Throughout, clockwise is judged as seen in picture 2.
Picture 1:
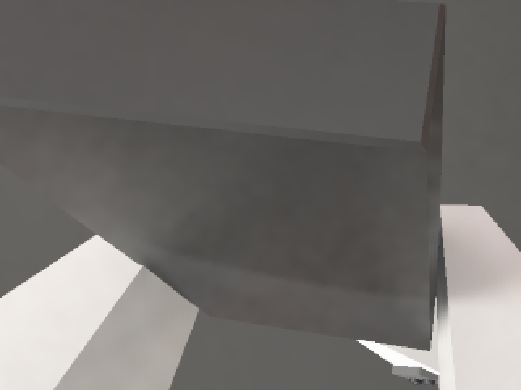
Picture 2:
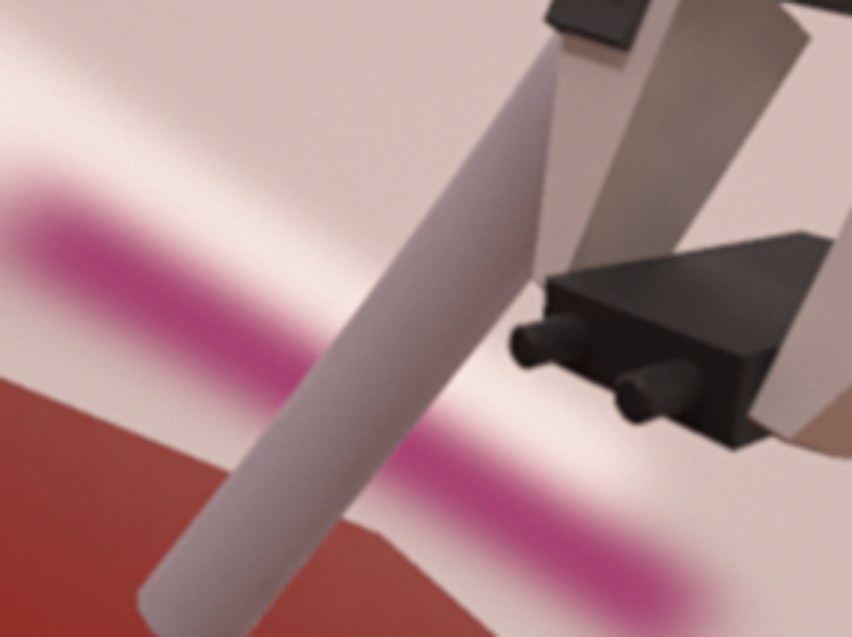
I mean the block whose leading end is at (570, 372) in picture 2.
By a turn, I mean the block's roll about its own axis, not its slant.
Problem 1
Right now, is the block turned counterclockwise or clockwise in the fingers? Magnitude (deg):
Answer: 7° counterclockwise
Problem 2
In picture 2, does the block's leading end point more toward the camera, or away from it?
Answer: toward
